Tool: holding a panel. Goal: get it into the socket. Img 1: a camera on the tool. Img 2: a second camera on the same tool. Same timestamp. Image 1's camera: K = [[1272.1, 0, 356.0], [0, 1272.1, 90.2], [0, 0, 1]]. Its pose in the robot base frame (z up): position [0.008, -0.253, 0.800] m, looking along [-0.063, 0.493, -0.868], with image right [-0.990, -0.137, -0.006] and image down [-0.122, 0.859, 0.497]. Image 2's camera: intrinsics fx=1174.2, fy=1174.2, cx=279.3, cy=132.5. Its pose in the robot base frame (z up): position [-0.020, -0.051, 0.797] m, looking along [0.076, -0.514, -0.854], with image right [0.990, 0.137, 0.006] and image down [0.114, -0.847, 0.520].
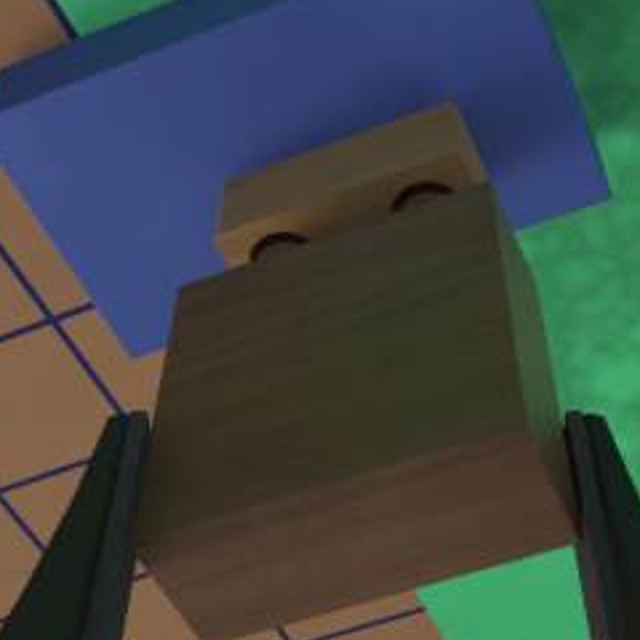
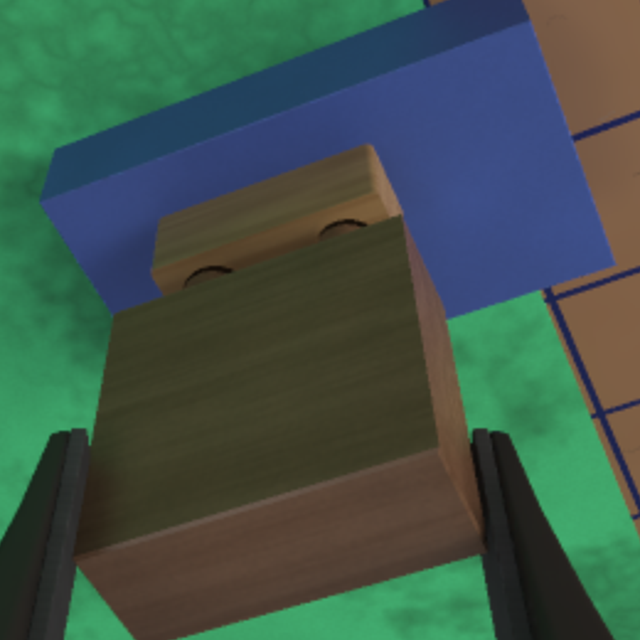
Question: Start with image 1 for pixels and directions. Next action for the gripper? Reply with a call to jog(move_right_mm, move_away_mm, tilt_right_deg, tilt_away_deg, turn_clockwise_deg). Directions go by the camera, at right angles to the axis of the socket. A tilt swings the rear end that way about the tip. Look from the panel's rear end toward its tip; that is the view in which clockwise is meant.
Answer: jog(-0.3, -0.4, 0, 0, 0)

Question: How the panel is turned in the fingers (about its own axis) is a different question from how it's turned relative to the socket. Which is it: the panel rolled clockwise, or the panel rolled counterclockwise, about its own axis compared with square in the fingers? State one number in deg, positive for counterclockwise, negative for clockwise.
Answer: 23
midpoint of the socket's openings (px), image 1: (355,236)
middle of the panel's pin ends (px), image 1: (357,241)
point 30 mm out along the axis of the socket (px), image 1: (353,397)
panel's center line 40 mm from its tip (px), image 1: (355,471)
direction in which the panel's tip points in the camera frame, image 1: [0.01, -0.50, 0.87]
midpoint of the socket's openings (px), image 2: (281,269)
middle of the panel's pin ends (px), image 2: (278,269)
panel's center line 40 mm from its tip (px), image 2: (280,486)
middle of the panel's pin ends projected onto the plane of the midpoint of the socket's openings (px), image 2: (278,267)
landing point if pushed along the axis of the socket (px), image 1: (357,239)
